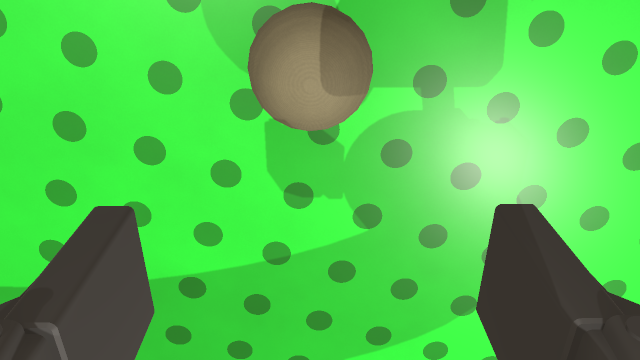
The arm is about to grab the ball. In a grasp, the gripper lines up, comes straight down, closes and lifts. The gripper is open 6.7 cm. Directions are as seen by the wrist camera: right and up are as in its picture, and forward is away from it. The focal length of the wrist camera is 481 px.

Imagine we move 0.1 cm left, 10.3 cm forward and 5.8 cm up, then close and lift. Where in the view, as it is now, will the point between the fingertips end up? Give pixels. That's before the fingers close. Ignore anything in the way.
[315, 78]

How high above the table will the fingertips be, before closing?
4.8 cm

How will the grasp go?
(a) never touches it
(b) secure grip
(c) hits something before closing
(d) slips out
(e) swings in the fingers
d

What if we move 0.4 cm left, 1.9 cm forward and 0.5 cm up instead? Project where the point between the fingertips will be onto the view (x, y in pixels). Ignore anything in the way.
[297, 226]

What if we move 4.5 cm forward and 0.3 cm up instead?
[317, 224]

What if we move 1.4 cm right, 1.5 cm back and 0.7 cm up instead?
[398, 234]

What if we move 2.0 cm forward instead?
[316, 247]
